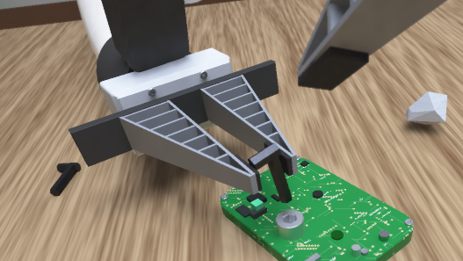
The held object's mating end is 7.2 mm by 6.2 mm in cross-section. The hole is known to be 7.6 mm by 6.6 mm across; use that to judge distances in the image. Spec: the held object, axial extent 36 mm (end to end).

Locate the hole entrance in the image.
(289, 218)
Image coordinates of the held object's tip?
(286, 199)
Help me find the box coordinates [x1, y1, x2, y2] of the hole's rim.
[283, 214, 295, 222]
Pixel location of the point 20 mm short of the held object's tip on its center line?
(277, 171)
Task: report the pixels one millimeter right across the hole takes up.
1.8
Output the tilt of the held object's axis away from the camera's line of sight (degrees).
47
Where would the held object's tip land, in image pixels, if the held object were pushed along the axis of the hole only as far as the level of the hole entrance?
(288, 214)
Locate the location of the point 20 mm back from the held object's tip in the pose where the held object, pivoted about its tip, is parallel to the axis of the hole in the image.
(282, 168)
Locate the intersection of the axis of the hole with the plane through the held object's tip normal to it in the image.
(287, 202)
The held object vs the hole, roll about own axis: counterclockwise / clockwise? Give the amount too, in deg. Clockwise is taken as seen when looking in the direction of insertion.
Unclear from this view: probably between 9° clockwise and 19° counterclockwise. I'd look again from closer, or from another side.
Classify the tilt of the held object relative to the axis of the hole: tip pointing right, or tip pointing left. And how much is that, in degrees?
8° right
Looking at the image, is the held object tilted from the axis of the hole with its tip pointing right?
Yes
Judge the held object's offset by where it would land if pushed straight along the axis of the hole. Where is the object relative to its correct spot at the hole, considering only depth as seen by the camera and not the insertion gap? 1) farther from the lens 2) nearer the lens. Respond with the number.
1
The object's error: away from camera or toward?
Away from the camera.
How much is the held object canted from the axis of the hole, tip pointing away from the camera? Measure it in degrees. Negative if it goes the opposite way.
6
